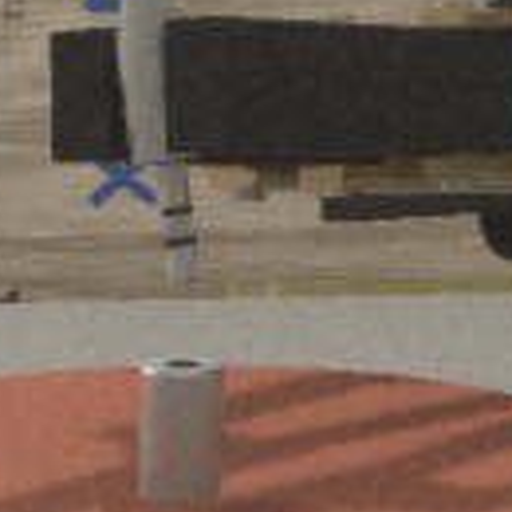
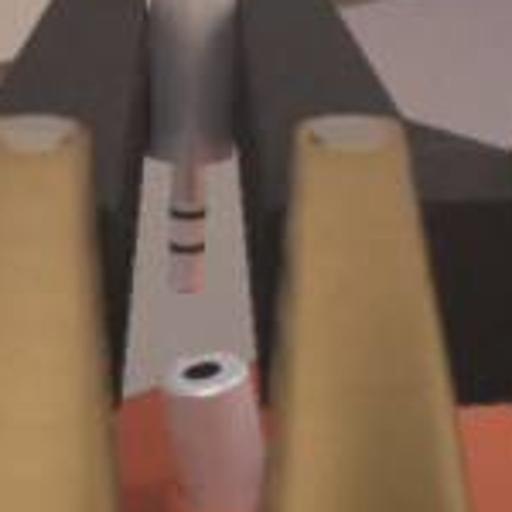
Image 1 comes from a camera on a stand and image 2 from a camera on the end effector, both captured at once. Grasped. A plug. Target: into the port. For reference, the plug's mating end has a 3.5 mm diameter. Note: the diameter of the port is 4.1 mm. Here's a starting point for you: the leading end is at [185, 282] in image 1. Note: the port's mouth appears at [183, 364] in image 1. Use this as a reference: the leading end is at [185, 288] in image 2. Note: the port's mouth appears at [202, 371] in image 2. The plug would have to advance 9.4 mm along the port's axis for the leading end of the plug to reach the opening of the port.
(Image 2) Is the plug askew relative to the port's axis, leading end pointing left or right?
left
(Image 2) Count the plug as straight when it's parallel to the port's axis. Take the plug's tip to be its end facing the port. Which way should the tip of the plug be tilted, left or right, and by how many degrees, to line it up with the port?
Right, 12 degrees
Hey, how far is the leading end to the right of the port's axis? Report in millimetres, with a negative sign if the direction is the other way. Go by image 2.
0.0
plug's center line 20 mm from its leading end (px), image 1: [163, 106]
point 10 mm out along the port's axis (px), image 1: [185, 277]
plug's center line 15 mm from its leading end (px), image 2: [189, 142]
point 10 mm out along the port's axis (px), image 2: [184, 282]
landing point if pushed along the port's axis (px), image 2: [202, 371]
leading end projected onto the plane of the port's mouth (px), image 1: [183, 364]
